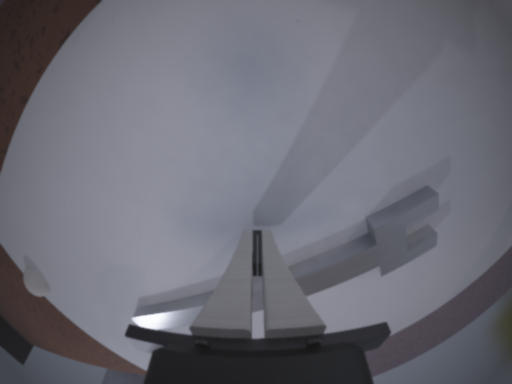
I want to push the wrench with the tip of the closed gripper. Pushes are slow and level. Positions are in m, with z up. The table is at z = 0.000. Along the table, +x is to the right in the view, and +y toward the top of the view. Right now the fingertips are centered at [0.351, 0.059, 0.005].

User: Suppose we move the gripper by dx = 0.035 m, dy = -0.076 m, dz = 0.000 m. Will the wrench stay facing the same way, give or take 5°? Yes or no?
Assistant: No
